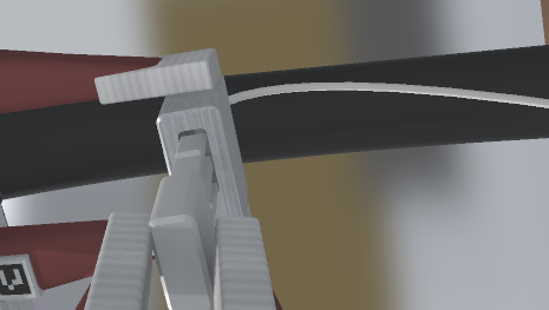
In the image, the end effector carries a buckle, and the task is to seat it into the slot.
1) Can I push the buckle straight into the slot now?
Yes. It's lined up and straight, so push it straight in.
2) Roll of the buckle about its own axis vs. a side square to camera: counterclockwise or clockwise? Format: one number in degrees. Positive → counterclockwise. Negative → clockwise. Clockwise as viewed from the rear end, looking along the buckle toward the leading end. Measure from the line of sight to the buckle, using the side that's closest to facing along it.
20.8
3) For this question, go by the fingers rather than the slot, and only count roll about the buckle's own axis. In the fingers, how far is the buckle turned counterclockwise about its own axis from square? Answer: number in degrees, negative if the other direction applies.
14.5
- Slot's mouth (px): [198, 162]
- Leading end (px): [199, 162]
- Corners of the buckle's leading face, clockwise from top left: [180, 136], [205, 132], [218, 188], [193, 192]
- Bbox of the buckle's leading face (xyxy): [180, 132, 218, 192]
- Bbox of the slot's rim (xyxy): [176, 127, 220, 197]
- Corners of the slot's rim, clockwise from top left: [176, 132], [205, 127], [220, 192], [192, 197]
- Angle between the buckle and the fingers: 4.7°
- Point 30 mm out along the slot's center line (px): [188, 222]
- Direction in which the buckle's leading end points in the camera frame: [0.10, -0.26, 0.96]
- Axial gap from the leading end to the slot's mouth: 0.2 mm
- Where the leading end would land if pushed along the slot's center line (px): [199, 162]
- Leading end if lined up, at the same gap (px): [198, 163]
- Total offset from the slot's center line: 0.2 mm
